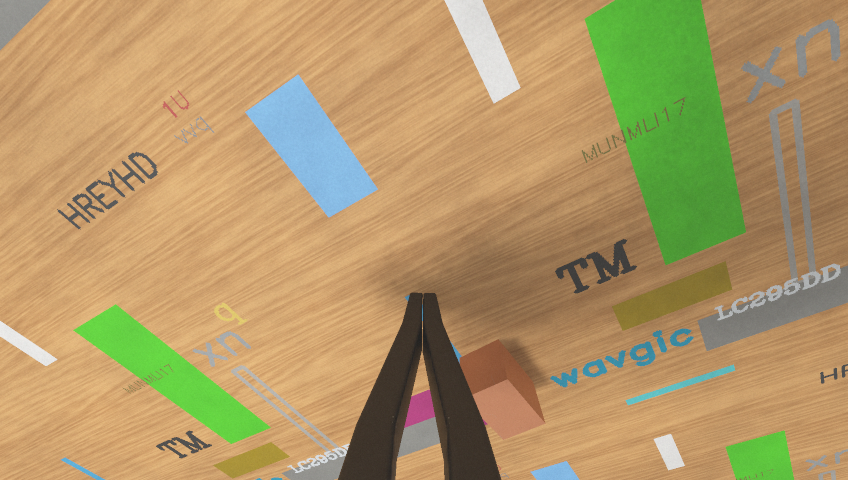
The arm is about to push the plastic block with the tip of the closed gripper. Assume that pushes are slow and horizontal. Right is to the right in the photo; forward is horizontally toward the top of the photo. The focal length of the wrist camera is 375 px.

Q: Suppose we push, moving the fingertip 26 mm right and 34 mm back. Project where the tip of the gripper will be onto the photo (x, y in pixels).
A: (483, 370)

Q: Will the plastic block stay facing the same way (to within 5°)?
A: Yes
